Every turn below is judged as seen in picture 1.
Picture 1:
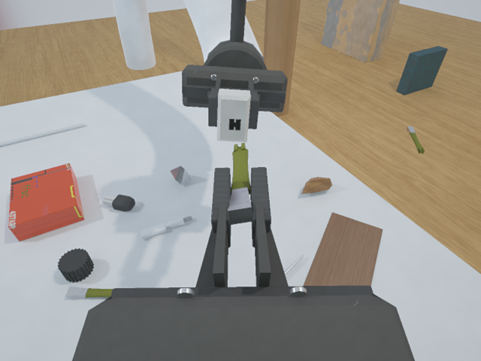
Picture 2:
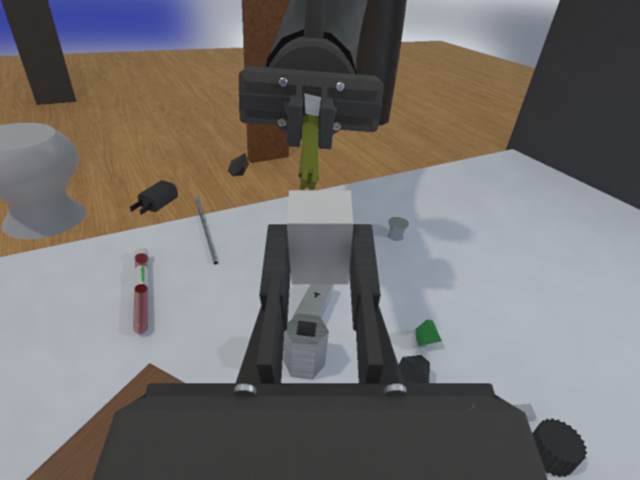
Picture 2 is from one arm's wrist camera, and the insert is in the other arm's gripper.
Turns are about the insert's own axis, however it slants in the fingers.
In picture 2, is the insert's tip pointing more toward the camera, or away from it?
toward
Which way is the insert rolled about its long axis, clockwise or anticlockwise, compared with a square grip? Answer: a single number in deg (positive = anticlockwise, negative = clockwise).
10
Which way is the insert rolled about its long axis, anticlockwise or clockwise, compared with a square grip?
anticlockwise
